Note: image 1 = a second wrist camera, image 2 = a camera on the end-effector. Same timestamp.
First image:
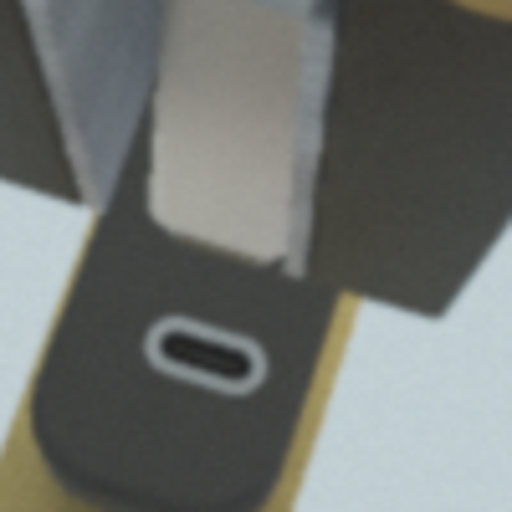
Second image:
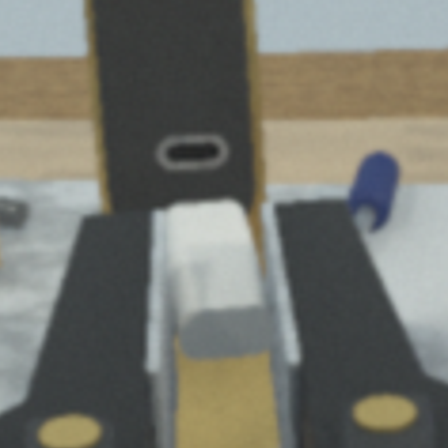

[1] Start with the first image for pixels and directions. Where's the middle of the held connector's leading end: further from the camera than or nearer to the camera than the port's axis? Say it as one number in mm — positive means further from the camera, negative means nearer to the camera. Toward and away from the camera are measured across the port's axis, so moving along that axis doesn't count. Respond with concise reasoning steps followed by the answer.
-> The first image: tip at (221, 239), port at (205, 355)
The second image: tip at (200, 209), port at (192, 152)
Let g be the gap along the axis, d the offset away from the first image's camera, and s the offset to the right in the first image
s ≈ 1.0 mm
In the first image it looks 8.8 mm out along the axis: 0.29 g + 0.96 d - 0.01 s = 8.8
In the second image it looks 7.9 mm out along the axis: 0.26 g - 0.91 d - 0.33 s = 7.9
Solving: g = 31.0 mm, d = -0.2 mm
Answer: -0.2
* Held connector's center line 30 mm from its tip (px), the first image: (251, 69)
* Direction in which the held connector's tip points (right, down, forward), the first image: [-0.09, 0.45, 0.89]
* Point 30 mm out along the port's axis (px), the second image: (193, 207)
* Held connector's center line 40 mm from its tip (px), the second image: (223, 319)
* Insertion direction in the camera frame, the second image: [0.03, -0.10, 0.99]
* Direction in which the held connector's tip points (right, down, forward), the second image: [-0.02, -0.10, 0.99]
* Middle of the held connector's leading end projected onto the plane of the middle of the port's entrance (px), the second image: (198, 151)
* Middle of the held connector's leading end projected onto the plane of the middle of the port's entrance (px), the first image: (216, 357)
